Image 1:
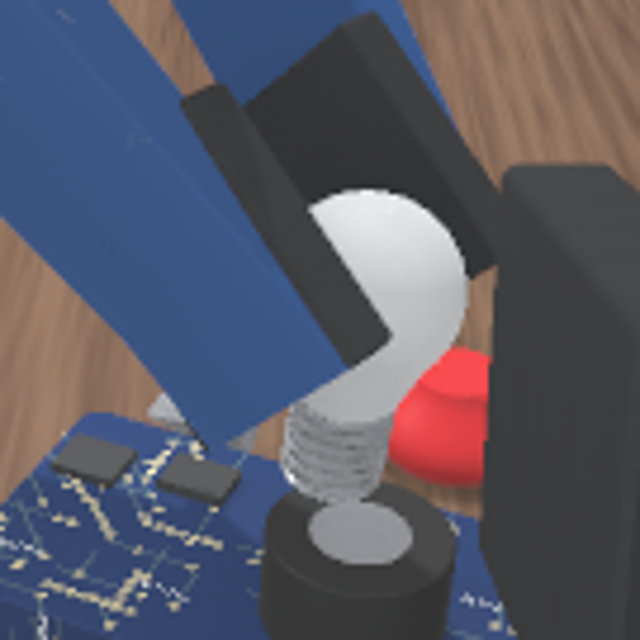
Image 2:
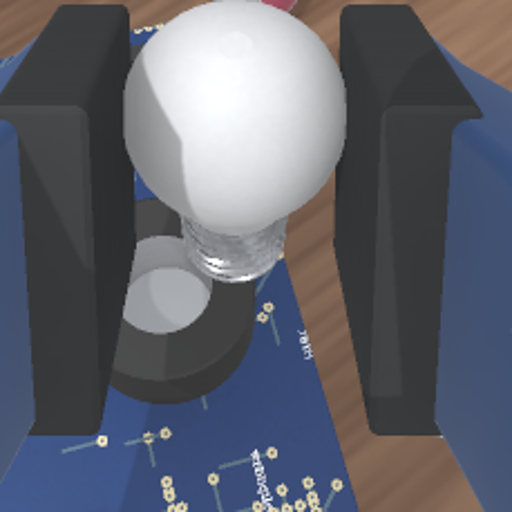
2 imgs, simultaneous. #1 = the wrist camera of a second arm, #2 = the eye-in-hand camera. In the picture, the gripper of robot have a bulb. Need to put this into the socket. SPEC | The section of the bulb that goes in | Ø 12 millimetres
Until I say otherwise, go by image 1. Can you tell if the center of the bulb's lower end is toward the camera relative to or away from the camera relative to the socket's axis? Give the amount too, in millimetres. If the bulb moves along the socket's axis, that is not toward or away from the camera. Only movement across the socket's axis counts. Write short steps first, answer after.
Image 1: bottom at (330, 471), socket at (360, 532)
Image 2: bottom at (234, 236), socket at (161, 283)
Let g be the gap along the axis, d the offset away from image 1's camera, and s the offset to the right in image 1
s ≈ -4.3 mm
In image 1 it looks 6.5 mm out along the axis: 0.79 g + 0.61 d + 0.01 s = 6.5
In image 2 it looks 9.0 mm across the axis (right is positive): -0.94 d - 0.33 s = 9.0
Solving: g = 14.5 mm, d = -8.1 mm
Answer: toward, 8.1 mm
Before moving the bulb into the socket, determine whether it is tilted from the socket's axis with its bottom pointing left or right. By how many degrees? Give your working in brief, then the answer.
Bottom at (330, 471)
30 mm back along its center line: (373, 254)
If it were straight, that would be at (350, 244)
The difference has a component of 23.5 px right
At about 9.43 px/mm, that's 23.5 / 9.43 = 2.5 mm
Its top leans asin(2.5 / 30) = 5° that way, so its bottom points left
Answer: left, 5°
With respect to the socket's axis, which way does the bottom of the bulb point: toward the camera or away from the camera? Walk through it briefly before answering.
Bottom at (330, 471)
30 mm back along its center line: (373, 254)
If it were straight, that would be at (350, 244)
The difference has a component of 7.1 px toward the camera
At about 4.43 px/mm, that's 7.1 / 4.43 = 1.6 mm
Its top leans asin(1.6 / 30) = 3° that way, so its bottom points away from the camera
Answer: away
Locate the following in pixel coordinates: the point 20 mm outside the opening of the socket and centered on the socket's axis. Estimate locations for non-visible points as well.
(374, 397)
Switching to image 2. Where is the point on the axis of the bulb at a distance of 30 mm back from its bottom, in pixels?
(235, 85)
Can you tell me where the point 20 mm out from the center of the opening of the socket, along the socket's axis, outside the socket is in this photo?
(151, 222)
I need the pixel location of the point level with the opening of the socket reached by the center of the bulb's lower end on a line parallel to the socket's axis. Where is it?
(234, 279)
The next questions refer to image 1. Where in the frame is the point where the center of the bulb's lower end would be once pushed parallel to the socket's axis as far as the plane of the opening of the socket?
(321, 569)
